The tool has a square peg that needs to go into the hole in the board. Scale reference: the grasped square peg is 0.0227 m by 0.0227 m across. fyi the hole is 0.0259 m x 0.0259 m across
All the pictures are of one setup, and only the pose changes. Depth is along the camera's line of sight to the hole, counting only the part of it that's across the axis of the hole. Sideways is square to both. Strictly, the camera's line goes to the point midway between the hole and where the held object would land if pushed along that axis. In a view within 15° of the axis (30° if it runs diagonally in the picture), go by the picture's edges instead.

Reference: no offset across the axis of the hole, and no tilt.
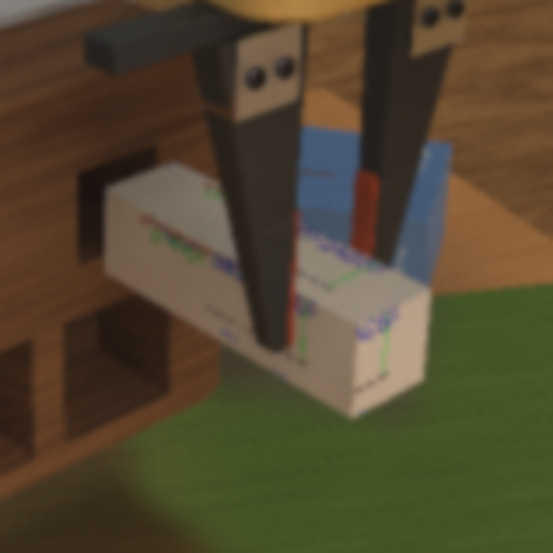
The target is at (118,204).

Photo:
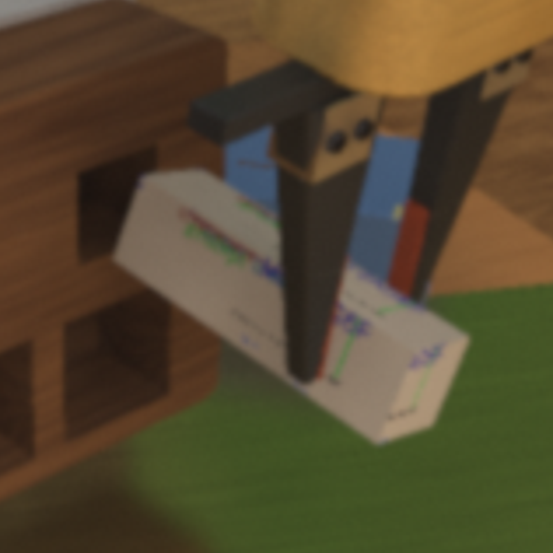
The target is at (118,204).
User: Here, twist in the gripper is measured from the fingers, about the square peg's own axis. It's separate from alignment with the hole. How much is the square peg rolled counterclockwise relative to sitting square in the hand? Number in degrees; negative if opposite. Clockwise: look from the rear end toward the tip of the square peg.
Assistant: -16
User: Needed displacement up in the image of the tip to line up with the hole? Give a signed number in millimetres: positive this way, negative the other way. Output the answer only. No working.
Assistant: -3

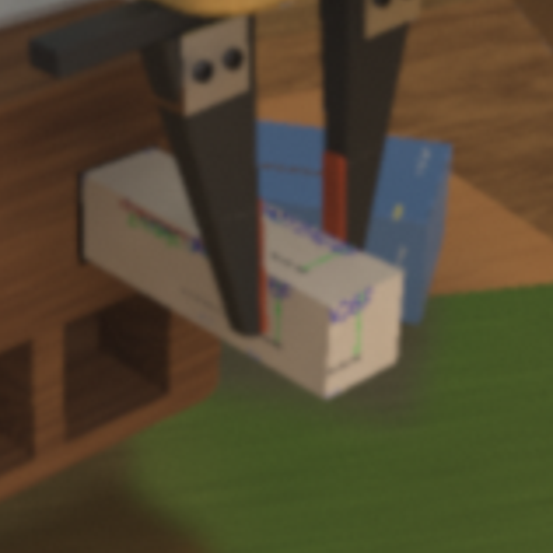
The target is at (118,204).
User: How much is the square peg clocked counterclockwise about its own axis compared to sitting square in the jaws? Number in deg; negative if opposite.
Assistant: -3
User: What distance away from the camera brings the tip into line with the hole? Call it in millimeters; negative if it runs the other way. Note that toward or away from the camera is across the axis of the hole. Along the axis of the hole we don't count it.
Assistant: 1
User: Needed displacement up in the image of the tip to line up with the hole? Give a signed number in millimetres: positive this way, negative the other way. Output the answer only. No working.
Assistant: -1

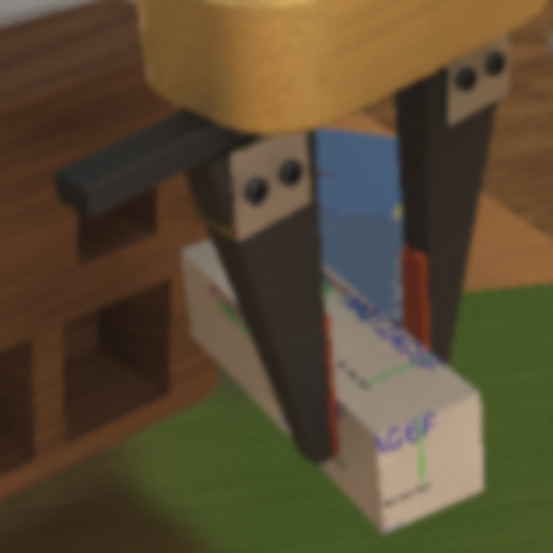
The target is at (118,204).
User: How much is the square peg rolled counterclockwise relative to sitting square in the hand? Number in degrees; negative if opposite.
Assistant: 0
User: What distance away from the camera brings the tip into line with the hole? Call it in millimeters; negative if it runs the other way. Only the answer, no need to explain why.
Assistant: 3
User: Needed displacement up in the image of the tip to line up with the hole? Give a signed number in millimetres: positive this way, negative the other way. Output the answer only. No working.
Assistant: 2

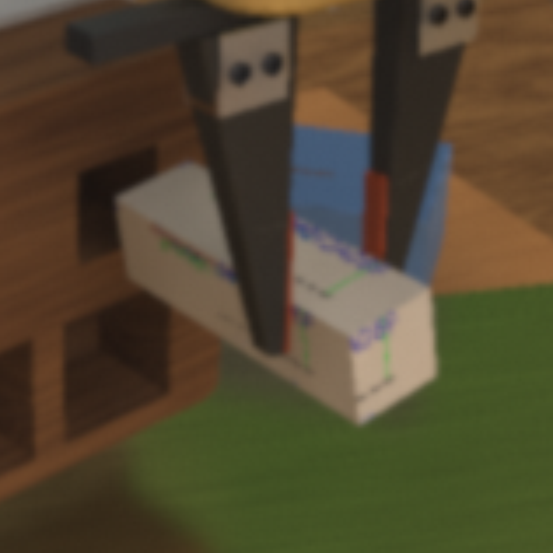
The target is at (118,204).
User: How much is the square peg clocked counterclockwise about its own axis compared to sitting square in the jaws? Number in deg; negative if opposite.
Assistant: 9
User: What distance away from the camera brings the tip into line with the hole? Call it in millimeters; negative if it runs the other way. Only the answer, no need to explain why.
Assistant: -2
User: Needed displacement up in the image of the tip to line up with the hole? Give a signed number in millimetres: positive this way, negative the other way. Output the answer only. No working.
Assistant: -2

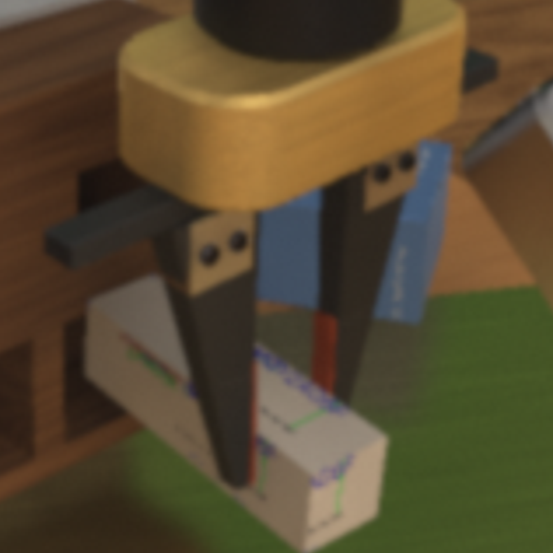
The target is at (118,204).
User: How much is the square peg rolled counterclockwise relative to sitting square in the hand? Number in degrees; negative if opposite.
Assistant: -1
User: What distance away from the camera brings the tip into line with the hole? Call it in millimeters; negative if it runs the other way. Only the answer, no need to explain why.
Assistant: -22
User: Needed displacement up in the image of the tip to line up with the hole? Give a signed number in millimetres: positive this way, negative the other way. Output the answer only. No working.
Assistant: 25

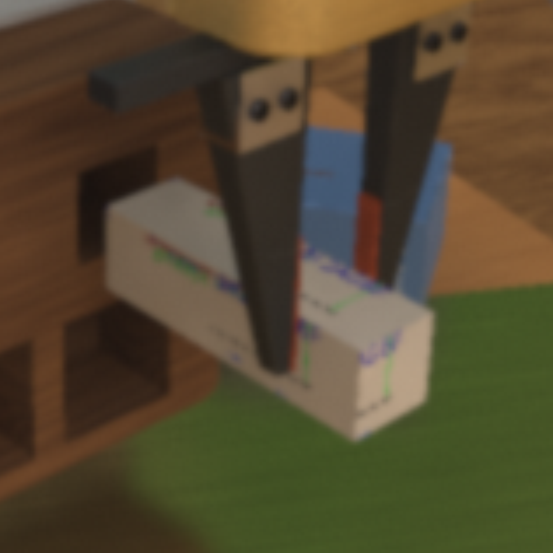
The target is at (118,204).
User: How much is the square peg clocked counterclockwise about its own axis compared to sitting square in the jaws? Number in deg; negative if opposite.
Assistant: 0
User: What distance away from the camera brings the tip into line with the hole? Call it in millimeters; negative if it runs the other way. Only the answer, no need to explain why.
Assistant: -2
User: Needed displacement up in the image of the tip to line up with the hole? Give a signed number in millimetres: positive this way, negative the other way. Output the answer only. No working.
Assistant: 3

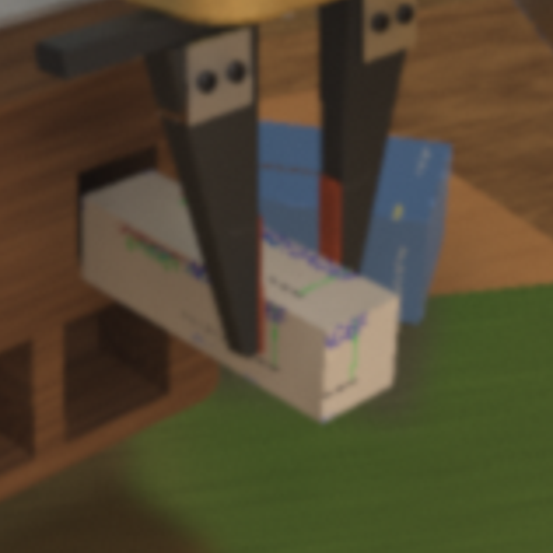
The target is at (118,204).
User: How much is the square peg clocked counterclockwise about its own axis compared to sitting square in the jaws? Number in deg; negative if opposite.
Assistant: 0
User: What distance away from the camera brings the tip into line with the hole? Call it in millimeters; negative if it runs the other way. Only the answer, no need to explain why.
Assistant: -3
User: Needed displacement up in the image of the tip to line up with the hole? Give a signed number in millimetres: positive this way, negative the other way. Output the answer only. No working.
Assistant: 4
